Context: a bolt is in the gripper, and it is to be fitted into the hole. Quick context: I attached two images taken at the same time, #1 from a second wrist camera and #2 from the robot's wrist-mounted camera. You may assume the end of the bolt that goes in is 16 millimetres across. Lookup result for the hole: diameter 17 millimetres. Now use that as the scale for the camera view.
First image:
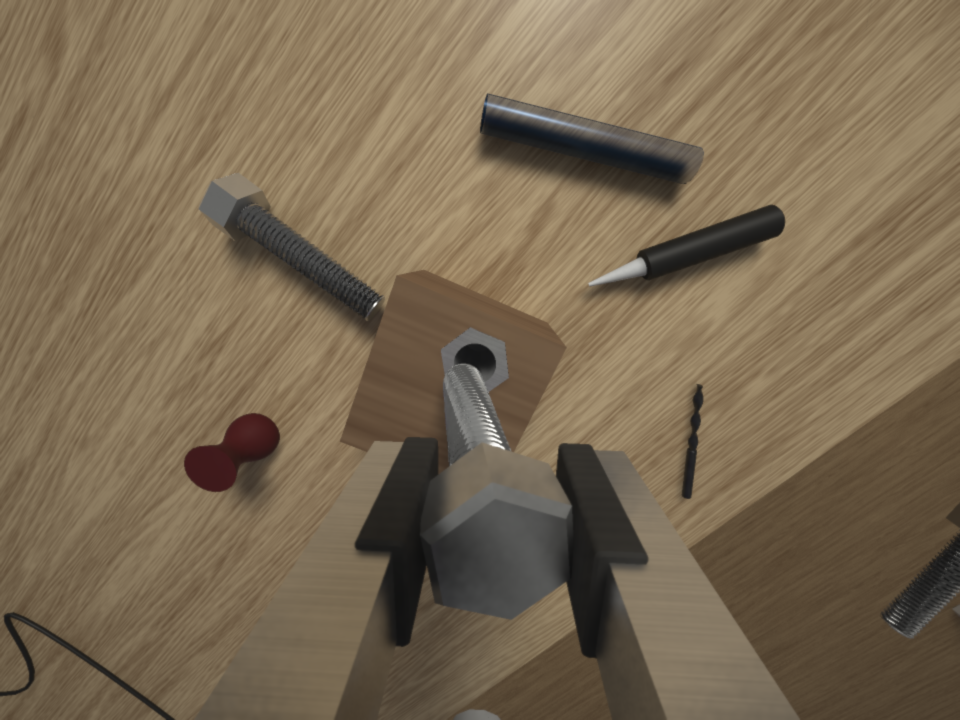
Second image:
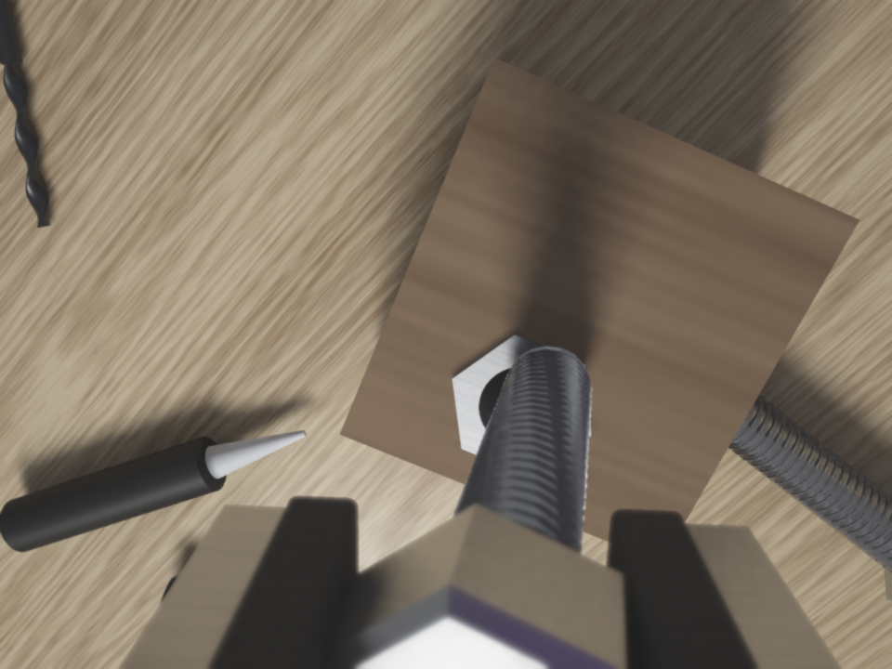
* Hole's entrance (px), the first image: [474, 364]
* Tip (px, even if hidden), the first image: [462, 381]
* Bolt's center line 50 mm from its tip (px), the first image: [477, 446]
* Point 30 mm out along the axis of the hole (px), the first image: [470, 391]
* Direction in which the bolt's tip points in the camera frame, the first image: [-0.12, -0.28, 0.95]
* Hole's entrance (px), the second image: [522, 407]
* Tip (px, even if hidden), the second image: [548, 384]
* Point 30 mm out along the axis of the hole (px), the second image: [533, 478]
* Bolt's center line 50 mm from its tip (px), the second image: [520, 517]
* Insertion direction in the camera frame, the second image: [0.04, -0.28, 0.96]
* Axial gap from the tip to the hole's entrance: 0.40 cm
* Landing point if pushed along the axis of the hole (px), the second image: [547, 377]
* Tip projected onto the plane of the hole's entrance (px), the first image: [463, 378]
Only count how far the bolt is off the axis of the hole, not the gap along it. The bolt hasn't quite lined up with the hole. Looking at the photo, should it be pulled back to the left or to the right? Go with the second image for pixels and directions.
It should be pulled back to the left.
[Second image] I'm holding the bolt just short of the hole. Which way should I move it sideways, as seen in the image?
Left.
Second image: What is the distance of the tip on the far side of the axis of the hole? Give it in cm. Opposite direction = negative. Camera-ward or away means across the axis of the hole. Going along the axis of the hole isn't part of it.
-0.51
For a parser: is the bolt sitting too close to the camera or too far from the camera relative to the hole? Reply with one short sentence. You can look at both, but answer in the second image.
It is too close to the camera.
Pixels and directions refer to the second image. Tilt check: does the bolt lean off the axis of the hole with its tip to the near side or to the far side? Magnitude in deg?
Far side, 2°
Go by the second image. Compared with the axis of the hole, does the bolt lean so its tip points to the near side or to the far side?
Far side
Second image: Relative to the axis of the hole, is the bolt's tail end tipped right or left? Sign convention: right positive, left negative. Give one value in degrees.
-9
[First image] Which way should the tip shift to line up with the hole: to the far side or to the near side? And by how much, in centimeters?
Near side, 0.70 cm
